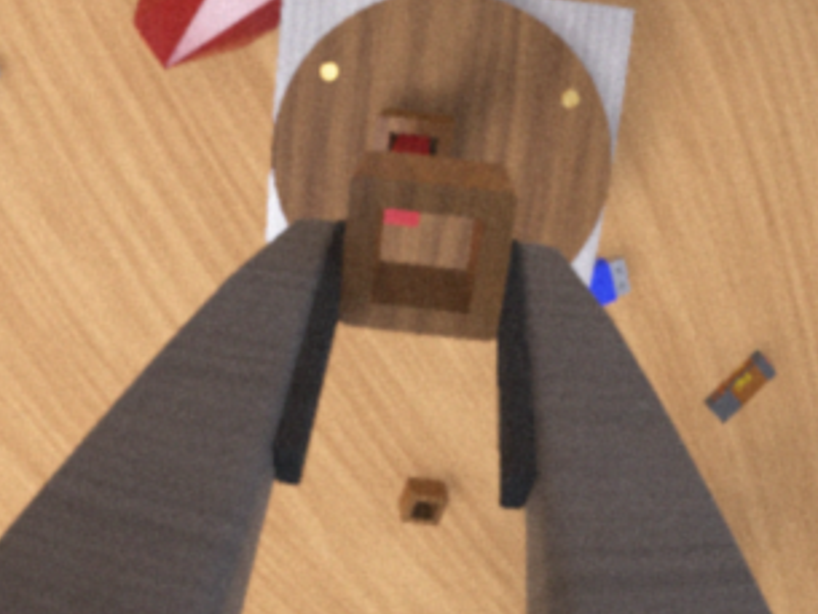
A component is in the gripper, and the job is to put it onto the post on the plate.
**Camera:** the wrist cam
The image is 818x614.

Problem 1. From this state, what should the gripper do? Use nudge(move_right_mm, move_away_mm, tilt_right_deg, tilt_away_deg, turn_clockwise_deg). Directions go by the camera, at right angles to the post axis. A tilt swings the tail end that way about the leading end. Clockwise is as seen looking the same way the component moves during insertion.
nudge(-5.0, 8.0, -1, 0, 0)
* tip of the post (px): (398, 204)
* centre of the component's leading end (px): (428, 224)
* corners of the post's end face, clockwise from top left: (379, 180), (422, 185), (418, 227), (375, 222)
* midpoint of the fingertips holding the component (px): (425, 247)
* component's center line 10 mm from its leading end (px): (426, 251)
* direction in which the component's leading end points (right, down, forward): [0.06, -0.20, 0.98]
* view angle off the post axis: 17 degrees
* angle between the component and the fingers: 16 degrees
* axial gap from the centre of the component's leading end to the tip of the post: 32.6 mm
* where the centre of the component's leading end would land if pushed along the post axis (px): (434, 167)
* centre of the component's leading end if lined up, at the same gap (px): (380, 271)
